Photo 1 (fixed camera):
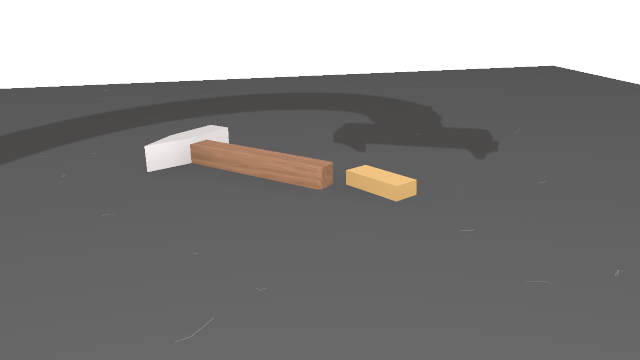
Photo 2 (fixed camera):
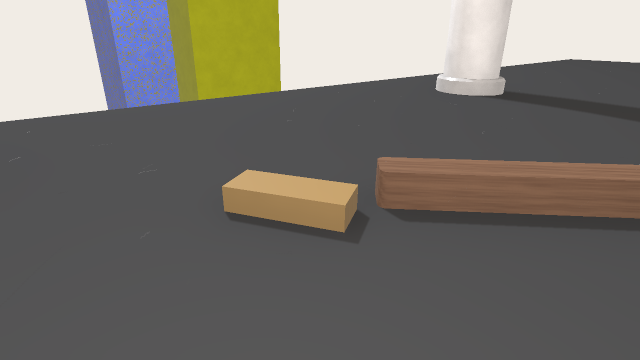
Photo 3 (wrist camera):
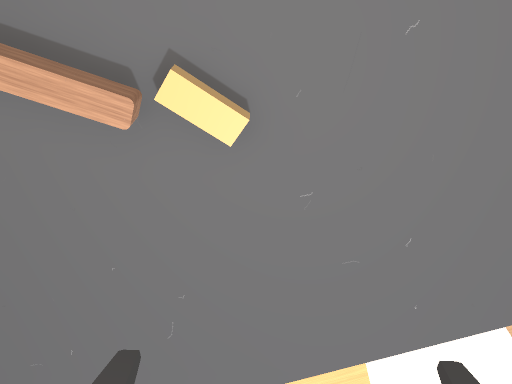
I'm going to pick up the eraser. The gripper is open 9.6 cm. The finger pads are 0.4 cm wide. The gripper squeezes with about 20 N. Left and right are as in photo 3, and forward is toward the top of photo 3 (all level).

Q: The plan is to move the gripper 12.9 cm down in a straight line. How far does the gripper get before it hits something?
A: All the way
